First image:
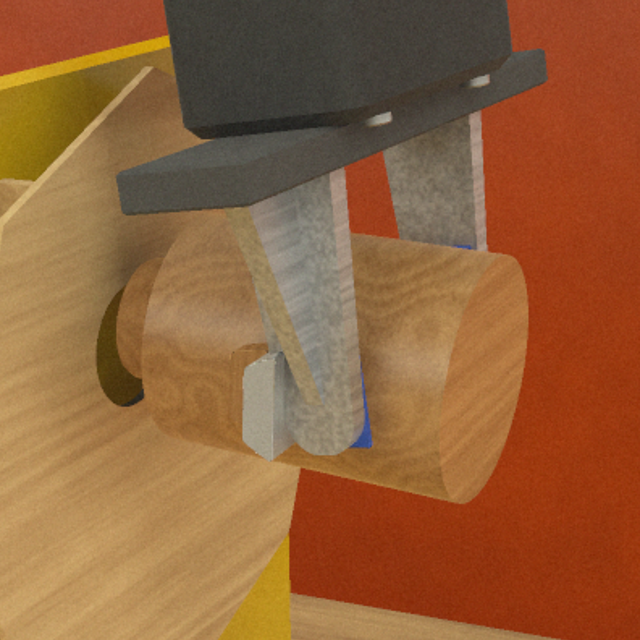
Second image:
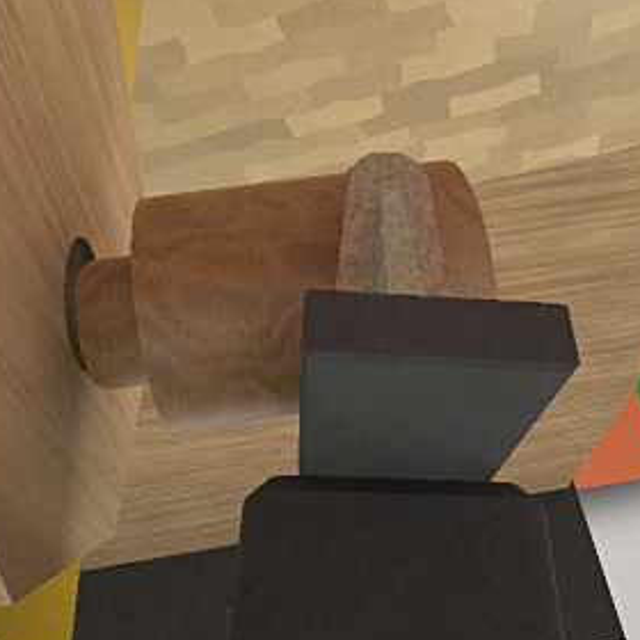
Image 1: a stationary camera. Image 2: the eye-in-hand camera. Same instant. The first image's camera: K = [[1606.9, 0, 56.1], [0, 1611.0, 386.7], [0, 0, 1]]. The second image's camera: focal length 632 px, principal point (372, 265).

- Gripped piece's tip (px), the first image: (146, 317)
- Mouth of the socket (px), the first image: (133, 344)
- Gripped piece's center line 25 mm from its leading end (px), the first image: (276, 341)
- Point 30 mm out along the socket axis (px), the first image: (283, 368)
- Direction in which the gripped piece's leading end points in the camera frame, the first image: [-0.84, -0.18, 0.52]
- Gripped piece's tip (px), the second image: (96, 325)
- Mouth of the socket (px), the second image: (85, 303)
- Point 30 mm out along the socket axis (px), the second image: (267, 291)
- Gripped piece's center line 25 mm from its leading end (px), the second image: (252, 302)
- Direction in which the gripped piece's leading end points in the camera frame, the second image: [-0.98, 0.15, -0.15]
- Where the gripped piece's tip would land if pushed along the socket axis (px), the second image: (80, 326)
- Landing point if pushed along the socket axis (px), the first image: (134, 315)

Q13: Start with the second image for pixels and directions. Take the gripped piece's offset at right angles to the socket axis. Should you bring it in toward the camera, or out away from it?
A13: Out away from it

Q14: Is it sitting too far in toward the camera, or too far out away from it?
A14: Too far in toward the camera

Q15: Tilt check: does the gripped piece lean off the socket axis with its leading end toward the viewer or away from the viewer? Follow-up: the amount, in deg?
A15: 1° away

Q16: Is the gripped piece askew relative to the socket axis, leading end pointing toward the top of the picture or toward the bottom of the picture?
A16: Down

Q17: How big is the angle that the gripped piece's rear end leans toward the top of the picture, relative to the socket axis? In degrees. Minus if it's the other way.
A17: 5

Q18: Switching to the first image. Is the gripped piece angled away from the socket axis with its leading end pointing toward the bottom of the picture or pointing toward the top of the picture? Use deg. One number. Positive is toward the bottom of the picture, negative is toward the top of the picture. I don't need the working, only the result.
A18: -2
